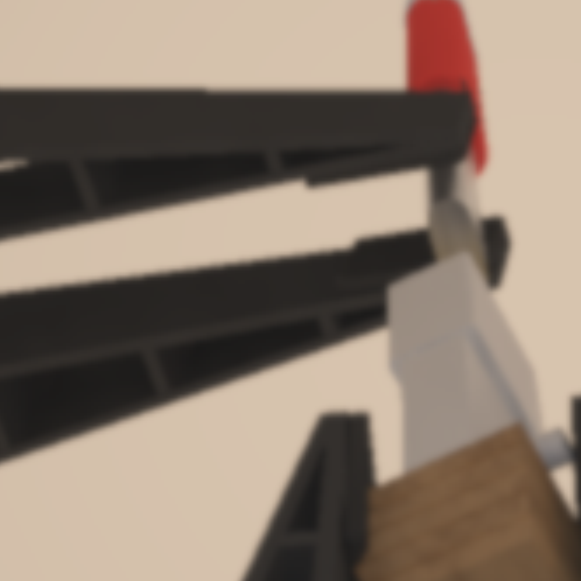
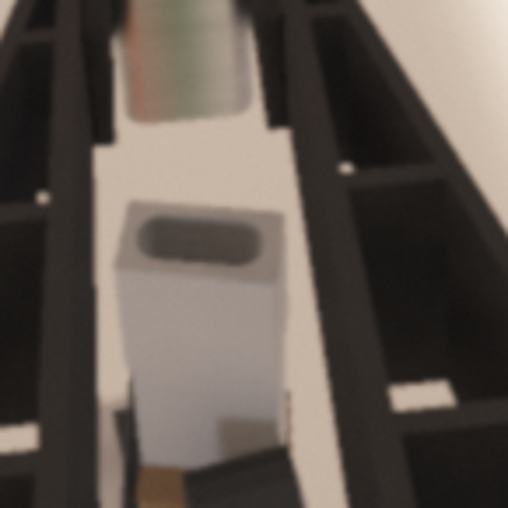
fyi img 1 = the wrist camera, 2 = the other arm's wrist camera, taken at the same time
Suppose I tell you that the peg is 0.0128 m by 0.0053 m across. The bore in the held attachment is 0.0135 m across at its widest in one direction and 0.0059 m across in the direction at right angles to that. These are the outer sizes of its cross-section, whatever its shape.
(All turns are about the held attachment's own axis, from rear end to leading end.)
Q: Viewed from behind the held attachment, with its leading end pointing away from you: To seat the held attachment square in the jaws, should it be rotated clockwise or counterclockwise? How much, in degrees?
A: clockwise, 23°
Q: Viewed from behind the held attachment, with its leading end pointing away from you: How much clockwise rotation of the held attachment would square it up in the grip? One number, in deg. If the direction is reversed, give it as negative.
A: 23
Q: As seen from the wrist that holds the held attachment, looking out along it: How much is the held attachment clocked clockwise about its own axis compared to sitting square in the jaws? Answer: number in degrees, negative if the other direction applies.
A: -23
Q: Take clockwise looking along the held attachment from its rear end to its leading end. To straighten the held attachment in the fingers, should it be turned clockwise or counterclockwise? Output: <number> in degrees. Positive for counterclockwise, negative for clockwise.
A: -23
